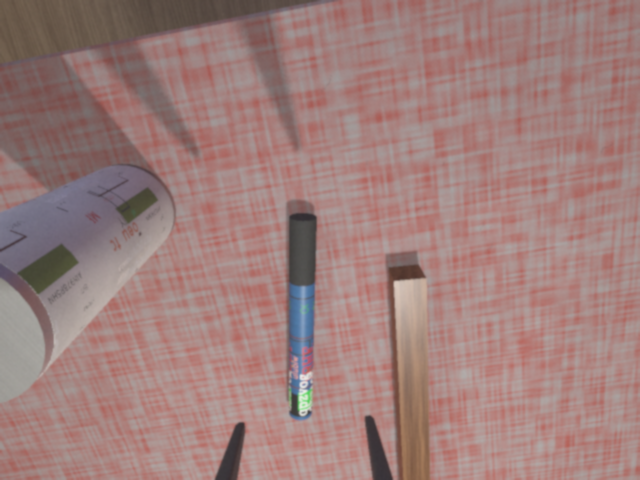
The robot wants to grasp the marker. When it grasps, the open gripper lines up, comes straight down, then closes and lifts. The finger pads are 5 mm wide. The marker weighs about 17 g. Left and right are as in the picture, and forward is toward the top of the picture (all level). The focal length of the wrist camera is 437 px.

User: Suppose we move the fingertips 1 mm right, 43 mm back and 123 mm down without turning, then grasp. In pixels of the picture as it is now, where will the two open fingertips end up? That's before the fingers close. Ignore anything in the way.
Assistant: [279, 335] and [343, 332]

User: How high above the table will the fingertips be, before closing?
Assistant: 7 mm

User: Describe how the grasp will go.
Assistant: It's held firmly, and lifts cleanly.

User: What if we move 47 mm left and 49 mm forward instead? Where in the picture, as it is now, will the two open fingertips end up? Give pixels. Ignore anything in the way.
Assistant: [80, 299] and [215, 291]

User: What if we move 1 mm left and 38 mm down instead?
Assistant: [255, 359] and [352, 354]

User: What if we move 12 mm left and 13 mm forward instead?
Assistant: [206, 395] and [330, 389]

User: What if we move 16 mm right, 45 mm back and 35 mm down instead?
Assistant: [297, 447] and [388, 443]

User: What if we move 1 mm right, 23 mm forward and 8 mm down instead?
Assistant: [248, 357] and [368, 350]

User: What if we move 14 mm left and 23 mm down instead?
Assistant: [217, 383] and [321, 377]

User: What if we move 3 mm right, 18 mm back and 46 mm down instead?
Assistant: [269, 382] and [359, 377]
